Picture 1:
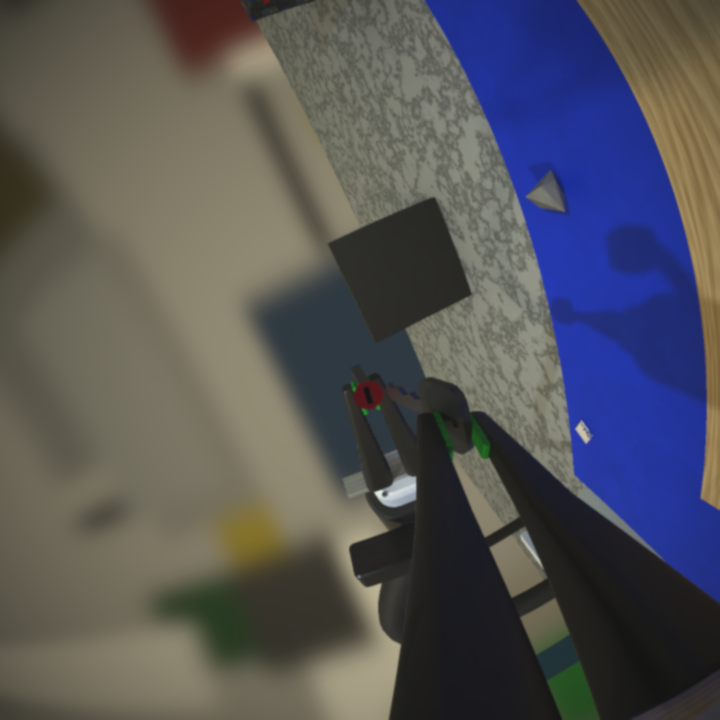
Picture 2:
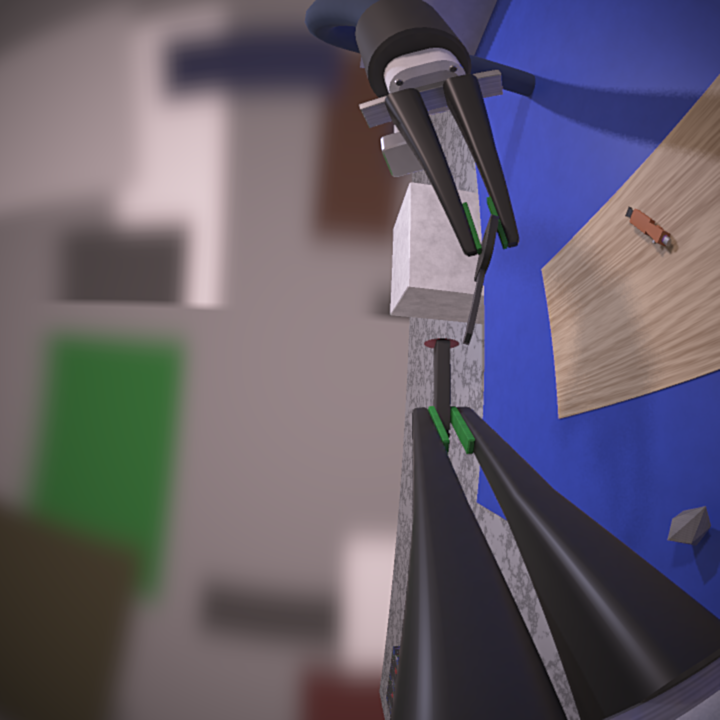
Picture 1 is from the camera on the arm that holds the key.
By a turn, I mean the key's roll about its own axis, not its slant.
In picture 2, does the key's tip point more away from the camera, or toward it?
toward

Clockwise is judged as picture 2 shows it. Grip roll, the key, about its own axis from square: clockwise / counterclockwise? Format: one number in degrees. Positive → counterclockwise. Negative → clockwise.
-16

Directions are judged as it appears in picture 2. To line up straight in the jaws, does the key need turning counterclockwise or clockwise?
counterclockwise
